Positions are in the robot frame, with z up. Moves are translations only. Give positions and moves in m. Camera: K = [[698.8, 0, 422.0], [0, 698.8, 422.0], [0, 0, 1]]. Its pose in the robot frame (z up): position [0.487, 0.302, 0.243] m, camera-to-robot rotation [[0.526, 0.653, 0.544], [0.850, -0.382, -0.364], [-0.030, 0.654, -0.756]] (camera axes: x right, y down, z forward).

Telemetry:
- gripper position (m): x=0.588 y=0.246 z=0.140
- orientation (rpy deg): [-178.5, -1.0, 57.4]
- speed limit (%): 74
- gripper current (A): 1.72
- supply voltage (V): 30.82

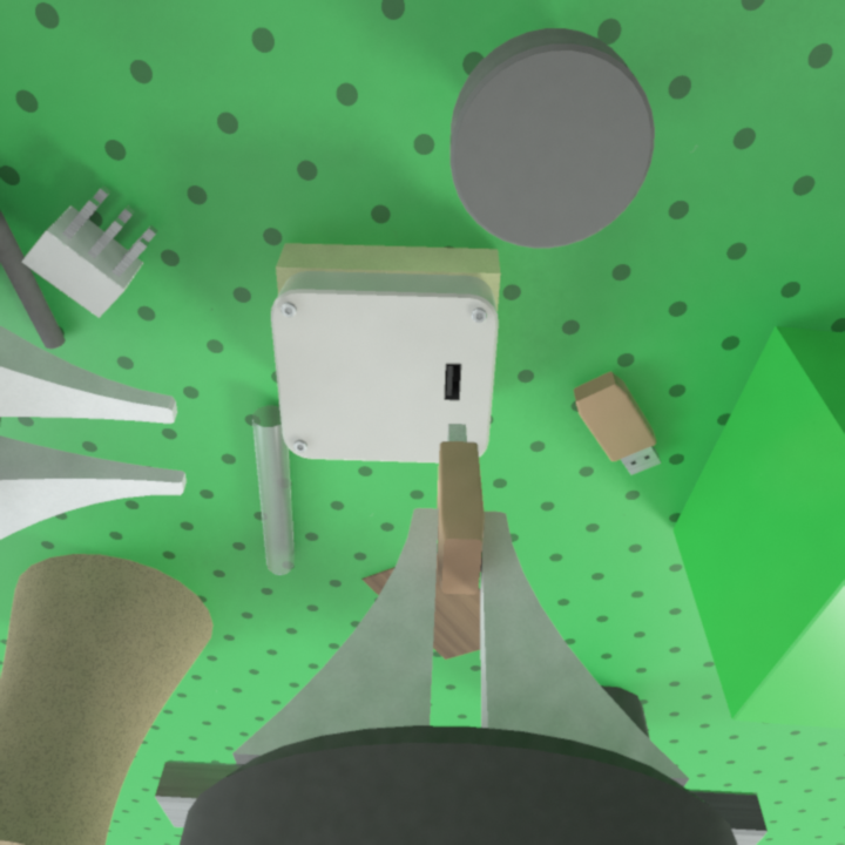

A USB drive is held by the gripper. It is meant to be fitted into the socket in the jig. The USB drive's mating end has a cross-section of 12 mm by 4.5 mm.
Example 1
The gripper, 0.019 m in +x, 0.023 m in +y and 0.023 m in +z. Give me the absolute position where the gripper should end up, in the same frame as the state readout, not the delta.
x=0.607 y=0.269 z=0.163
